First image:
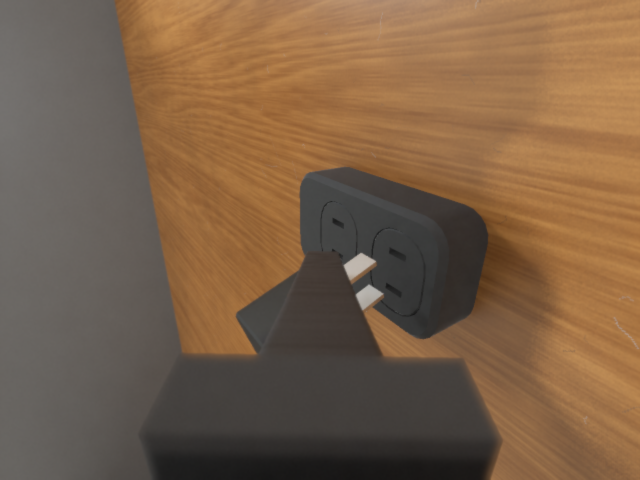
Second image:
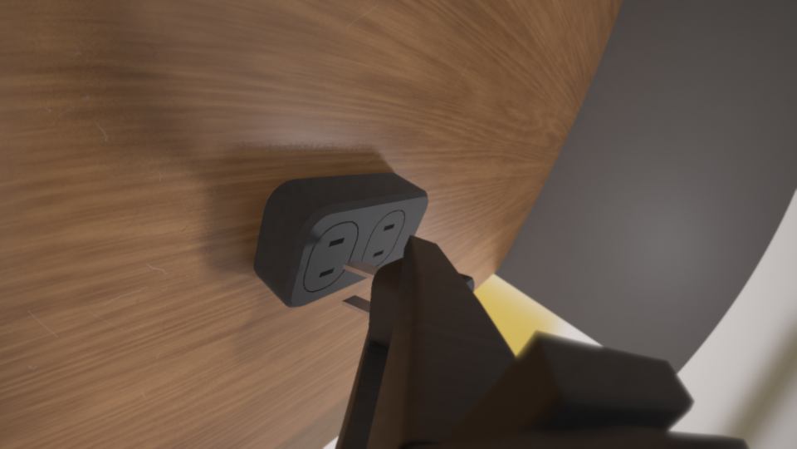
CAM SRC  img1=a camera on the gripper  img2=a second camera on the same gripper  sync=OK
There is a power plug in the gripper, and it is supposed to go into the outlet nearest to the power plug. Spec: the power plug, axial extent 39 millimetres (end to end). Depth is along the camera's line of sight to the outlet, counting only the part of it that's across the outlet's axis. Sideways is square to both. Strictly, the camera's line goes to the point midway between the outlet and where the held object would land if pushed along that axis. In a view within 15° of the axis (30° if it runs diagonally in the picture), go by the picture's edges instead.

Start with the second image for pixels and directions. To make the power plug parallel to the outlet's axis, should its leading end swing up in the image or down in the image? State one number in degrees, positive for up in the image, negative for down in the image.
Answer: 14.1
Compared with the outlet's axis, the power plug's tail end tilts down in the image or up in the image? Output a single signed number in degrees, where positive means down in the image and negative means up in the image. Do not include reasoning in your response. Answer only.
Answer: -14.1
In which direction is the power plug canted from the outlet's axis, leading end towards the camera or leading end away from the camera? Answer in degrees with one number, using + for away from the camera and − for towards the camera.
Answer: 12.7
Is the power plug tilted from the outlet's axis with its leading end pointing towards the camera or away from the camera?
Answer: Away
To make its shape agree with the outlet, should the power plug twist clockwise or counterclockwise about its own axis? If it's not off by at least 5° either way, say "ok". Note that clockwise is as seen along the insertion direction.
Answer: ok
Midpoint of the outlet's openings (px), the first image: (395, 272)
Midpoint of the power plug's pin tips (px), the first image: (373, 274)
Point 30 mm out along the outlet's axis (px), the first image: (314, 303)
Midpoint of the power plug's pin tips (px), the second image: (348, 282)
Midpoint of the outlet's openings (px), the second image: (331, 257)
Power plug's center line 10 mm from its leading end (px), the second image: (372, 291)
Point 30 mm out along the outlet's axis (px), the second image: (399, 312)
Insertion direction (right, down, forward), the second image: [-0.76, -0.51, 0.41]
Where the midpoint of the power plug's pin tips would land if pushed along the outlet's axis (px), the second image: (328, 265)
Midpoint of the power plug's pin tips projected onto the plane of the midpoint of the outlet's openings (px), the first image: (397, 265)
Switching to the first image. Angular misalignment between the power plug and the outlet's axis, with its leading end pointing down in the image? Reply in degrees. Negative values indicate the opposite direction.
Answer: -15.0
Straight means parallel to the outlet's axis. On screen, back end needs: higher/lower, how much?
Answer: Higher, 15.0°
